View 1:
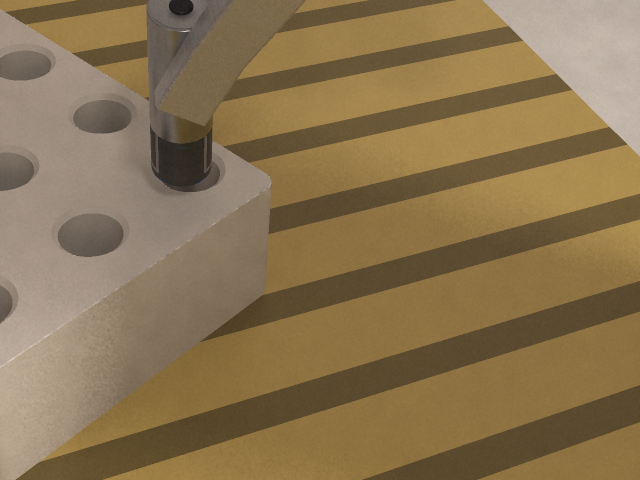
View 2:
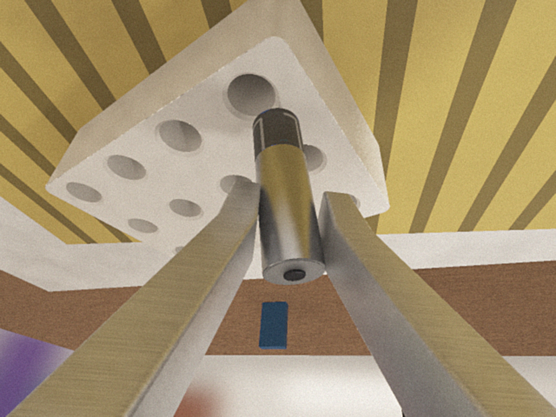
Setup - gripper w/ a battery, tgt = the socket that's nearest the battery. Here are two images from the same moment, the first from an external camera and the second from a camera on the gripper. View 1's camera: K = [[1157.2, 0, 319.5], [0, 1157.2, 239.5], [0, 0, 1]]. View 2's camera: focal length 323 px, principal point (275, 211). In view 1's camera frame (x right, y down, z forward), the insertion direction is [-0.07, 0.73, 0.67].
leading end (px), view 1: (181, 164)
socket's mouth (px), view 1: (189, 168)
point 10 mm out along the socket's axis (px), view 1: (189, 147)
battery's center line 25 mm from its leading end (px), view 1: (181, 113)
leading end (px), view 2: (275, 126)
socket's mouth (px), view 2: (251, 98)
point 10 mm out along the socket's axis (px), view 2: (248, 112)
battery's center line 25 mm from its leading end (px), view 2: (281, 169)
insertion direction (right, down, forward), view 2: [0.06, -0.82, 0.57]
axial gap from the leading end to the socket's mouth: 12.2 mm
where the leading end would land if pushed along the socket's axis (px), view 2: (277, 109)
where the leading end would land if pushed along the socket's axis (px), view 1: (181, 191)
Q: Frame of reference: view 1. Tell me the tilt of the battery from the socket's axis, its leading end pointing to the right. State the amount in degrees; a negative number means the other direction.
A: 0
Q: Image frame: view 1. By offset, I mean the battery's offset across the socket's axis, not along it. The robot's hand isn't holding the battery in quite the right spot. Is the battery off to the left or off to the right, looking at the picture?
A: It's off to the left.
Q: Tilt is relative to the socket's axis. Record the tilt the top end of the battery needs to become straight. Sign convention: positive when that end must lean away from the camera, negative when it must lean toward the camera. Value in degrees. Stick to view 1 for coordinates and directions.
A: 8°
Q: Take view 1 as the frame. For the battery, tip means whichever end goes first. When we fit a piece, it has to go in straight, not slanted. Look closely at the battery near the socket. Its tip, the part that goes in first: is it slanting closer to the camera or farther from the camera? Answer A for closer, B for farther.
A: B
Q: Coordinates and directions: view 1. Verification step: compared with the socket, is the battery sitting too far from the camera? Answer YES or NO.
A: NO
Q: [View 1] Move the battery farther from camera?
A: Yes
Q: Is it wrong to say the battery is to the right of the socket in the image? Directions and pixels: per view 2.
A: No
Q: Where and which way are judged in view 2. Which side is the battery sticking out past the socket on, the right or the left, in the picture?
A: right
